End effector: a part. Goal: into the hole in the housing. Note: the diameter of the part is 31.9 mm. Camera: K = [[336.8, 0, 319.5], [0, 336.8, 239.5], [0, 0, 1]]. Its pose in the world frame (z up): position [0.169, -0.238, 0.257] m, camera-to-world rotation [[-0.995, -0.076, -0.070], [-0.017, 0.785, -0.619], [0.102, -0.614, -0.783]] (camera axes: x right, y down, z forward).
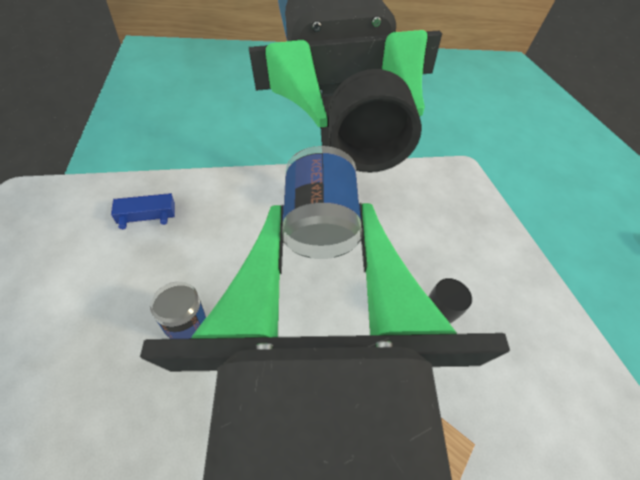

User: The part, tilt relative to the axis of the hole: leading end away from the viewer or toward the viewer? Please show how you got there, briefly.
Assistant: Leading end at [320, 169]
30 mm back along its center line: [321, 223]
If it were straight, that would be at [321, 218]
The difference has a component of 5.9 px away from the viewer
At about 1.63 px/mm, that's 5.9 / 1.63 = 3.6 mm
Its tail end leans asin(3.6 / 30) = 7° that way, so its leading end points toward the viewer
=> toward
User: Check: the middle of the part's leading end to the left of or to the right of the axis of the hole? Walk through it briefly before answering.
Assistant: Leading end at [320, 169], hole at [375, 138]
Gap along the axis ≈ 10.6 mm
Pushed straight in, it lands at [320, 154]
Its miss has a component of 56.4 px to the left
Scale that way ≈ 2.15 px/mm
Offset = 56.4 / 2.15 = 26.2 mm
=> left
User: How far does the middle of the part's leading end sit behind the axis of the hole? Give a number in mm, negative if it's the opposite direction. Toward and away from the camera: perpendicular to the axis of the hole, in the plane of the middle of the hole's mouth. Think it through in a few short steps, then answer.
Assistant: Leading end at [320, 169], hole at [375, 138]
Gap along the axis ≈ 10.6 mm
Pushed straight in, it lands at [320, 154]
Its miss has a component of 9.0 px away from the viewer
Scale that way ≈ 1.77 px/mm
Offset = 9.0 / 1.77 = 5.1 mm
=> 5.1
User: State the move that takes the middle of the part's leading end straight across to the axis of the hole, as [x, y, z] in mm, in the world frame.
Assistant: [-24.2, -0.7, 11.5]
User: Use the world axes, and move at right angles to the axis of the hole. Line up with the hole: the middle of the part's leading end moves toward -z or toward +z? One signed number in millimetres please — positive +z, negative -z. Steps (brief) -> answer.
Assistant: Move to the right ≈ 26.3 mm, along [-0.97, -0.03, 0.25]
Move away from the viewer ≈ -5.1 mm, along [-0.25, -0.01, -0.97]
z: 26.3 × 0.25 + -5.1 × -0.97 = 11.5 mm
=> 11.5
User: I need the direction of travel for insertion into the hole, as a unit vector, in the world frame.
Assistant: [0.03, -1.00, 0.00]
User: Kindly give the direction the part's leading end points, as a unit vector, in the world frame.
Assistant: [0.04, -0.99, 0.12]
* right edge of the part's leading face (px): [351, 165]
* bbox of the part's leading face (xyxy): [290, 146, 351, 188]
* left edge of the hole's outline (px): [338, 143]
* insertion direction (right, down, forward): [-0.01, -0.79, 0.61]
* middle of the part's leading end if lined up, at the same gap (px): [378, 152]
